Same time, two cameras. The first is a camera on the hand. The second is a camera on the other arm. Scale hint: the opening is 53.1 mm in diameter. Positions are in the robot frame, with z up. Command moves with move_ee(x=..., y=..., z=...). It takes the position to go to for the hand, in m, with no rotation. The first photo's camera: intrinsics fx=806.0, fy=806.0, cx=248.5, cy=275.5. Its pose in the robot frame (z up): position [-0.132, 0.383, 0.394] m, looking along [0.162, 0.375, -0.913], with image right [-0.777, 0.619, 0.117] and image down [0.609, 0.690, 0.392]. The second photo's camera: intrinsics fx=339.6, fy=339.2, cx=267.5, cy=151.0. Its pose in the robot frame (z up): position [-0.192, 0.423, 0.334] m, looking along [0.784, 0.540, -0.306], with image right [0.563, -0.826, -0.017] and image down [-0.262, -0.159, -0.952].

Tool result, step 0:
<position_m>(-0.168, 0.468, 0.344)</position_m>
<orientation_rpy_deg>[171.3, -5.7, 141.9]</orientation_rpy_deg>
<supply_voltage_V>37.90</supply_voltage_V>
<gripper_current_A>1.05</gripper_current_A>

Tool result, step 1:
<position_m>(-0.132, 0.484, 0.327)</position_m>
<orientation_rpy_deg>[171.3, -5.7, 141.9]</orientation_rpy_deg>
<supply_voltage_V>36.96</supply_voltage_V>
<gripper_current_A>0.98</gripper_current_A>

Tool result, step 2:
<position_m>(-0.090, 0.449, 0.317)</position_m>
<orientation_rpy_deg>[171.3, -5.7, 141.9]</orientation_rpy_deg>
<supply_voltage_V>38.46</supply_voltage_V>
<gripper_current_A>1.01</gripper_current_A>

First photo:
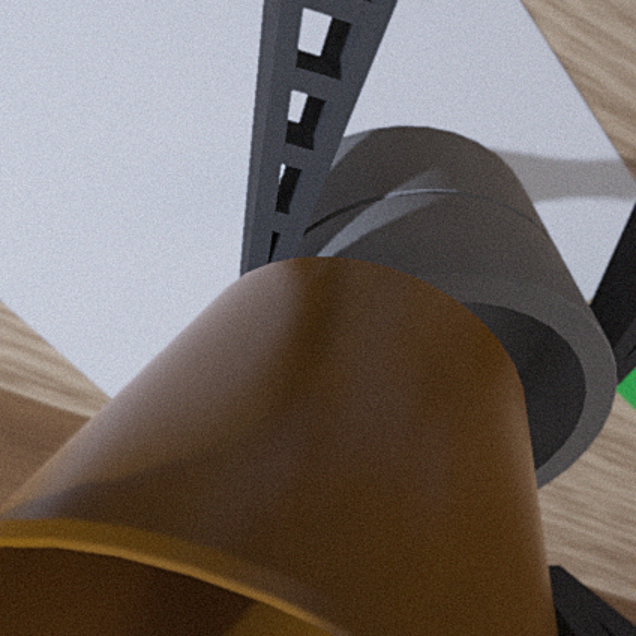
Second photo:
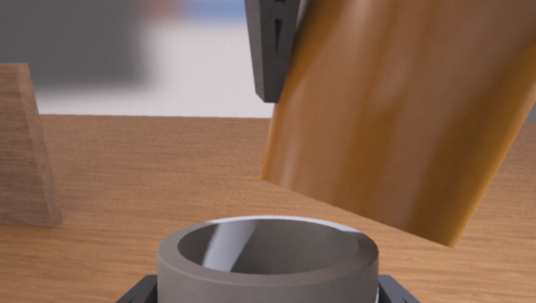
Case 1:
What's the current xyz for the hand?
(-0.090, 0.449, 0.317)
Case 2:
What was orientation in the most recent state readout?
[171.3, -5.7, 141.9]
